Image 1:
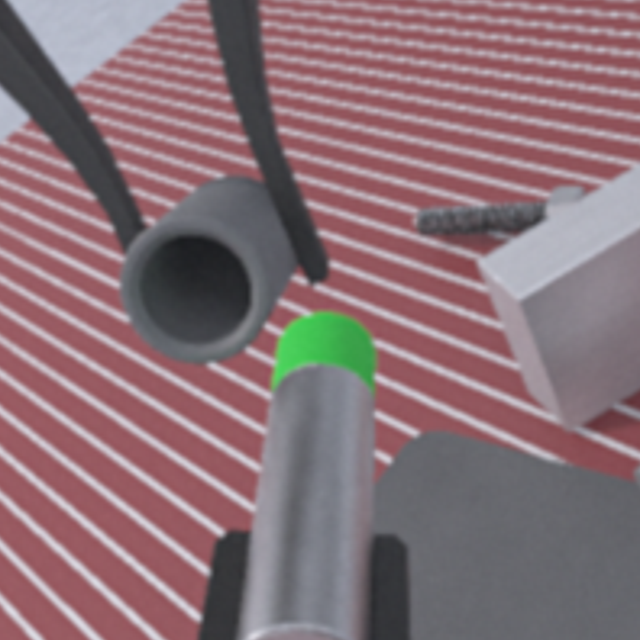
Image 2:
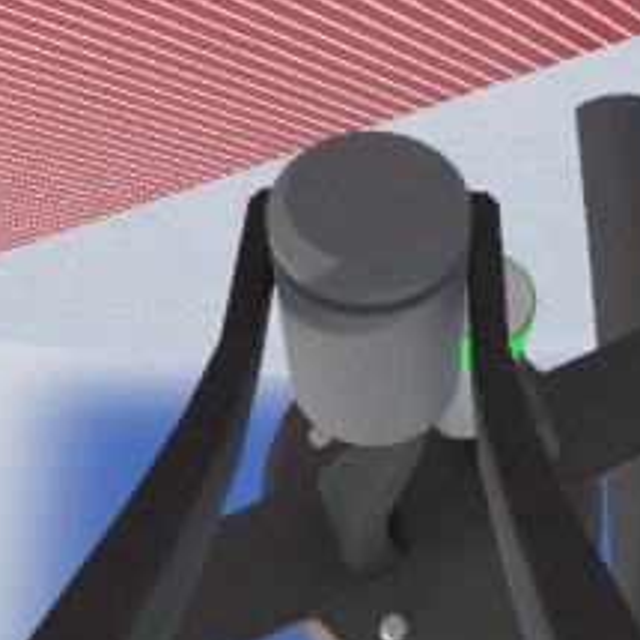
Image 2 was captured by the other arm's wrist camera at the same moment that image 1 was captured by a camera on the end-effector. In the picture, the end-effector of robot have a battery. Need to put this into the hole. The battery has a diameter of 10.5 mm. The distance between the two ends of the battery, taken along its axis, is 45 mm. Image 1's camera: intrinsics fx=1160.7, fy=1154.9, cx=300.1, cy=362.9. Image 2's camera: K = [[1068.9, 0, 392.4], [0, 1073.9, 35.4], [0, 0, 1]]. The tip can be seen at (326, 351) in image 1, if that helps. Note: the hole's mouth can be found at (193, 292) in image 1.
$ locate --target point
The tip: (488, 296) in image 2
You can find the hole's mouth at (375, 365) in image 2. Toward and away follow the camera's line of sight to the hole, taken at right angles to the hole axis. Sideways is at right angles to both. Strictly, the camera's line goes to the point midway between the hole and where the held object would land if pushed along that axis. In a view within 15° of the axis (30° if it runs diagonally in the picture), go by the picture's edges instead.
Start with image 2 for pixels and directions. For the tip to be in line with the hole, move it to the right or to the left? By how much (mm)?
11.6 mm left

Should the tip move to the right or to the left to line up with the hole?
Left

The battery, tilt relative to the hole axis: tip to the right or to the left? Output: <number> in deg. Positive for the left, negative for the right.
-2

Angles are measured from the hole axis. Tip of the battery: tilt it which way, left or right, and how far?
2° to the left

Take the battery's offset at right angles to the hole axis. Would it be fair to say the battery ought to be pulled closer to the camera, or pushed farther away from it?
pulled

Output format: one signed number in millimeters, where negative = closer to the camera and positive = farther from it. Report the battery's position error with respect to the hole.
11.0

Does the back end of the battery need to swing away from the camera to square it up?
No

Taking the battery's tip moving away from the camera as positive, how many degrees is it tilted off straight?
-15°

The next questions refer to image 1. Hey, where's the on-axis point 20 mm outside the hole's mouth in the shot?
(144, 351)

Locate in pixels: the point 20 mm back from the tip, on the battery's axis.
(317, 471)

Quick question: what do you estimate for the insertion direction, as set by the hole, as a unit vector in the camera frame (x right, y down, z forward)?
[0.15, -0.33, 0.93]

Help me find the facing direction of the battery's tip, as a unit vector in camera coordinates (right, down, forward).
[0.06, -0.57, 0.82]

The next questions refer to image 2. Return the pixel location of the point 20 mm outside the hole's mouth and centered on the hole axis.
(379, 463)

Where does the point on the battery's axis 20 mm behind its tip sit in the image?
(474, 351)

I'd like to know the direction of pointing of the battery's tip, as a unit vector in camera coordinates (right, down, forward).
[0.02, -0.54, -0.84]

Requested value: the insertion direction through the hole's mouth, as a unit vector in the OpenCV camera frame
[-0.01, -0.75, -0.67]

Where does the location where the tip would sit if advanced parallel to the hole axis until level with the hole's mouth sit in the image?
(490, 276)

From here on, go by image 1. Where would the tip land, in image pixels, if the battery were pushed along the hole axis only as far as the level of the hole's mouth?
(330, 341)

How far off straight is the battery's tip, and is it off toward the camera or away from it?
11°, toward the camera

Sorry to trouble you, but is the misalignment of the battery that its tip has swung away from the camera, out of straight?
No
